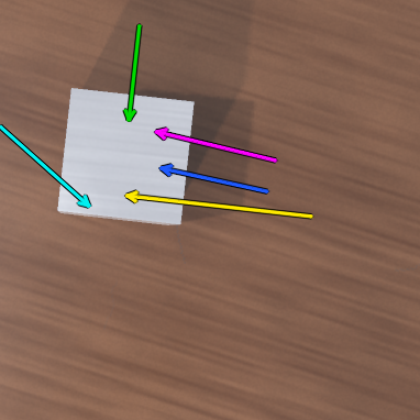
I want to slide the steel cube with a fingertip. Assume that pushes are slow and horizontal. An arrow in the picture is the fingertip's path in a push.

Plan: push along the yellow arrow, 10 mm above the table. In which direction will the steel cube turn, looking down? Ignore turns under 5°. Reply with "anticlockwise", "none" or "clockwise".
clockwise
